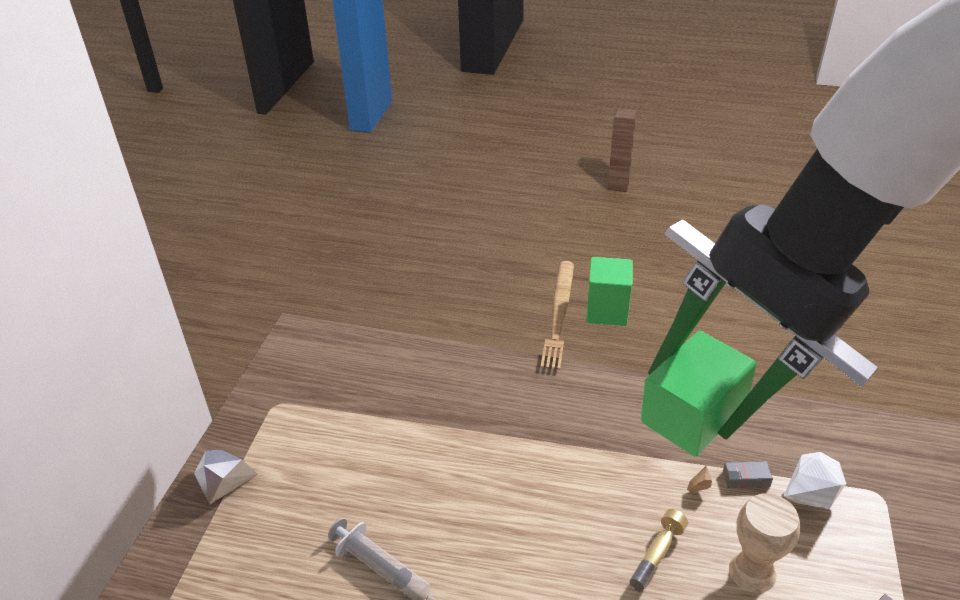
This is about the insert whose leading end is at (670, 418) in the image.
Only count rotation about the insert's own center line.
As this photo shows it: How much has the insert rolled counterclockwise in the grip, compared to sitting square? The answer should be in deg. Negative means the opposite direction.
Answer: 15.2
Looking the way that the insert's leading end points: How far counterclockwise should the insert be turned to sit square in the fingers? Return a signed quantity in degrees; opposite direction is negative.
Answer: 15.2
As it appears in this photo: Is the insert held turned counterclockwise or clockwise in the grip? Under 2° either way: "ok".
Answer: Counterclockwise
